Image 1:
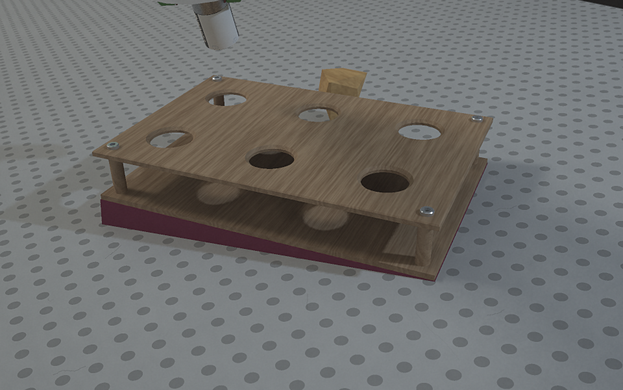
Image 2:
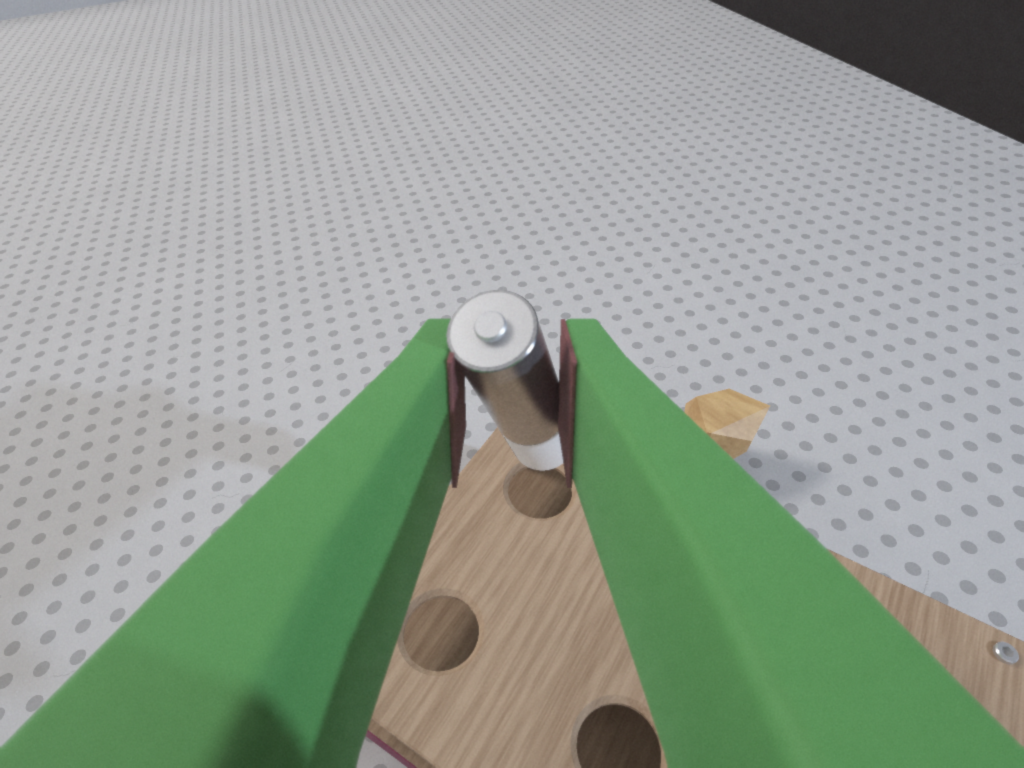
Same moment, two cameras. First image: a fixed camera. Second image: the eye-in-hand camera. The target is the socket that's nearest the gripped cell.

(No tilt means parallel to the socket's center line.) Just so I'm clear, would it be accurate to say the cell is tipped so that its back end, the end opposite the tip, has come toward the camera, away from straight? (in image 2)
Yes
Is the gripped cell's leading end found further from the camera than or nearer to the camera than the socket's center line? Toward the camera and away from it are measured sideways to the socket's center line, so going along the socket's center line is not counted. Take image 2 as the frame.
Nearer
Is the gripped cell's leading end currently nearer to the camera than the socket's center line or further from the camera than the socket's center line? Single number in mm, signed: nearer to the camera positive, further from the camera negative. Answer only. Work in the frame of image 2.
5.0
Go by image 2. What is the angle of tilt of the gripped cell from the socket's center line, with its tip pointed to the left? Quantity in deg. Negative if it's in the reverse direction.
-10
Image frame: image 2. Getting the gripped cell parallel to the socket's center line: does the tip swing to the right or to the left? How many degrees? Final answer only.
10 deg left
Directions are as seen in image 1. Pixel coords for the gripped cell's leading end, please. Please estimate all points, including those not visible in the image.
[222, 39]
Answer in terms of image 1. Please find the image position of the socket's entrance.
[227, 97]
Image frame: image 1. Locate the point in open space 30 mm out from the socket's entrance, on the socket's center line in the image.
[221, 29]
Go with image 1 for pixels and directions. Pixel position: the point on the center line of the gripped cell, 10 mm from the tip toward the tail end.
[215, 19]
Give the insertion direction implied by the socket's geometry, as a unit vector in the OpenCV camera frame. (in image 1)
[0.01, 0.86, 0.51]
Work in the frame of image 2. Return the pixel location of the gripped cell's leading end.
[543, 439]
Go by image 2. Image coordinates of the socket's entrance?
[540, 488]
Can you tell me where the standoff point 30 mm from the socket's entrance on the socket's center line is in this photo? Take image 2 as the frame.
[544, 413]
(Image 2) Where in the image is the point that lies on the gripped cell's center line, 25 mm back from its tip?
[522, 394]
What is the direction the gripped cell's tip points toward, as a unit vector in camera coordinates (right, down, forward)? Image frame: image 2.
[0.20, 0.41, 0.89]
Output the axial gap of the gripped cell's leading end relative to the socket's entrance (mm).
27.1
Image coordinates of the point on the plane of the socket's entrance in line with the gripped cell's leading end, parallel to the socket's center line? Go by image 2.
[539, 504]
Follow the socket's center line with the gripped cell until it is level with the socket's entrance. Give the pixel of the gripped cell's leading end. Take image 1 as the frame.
[227, 101]
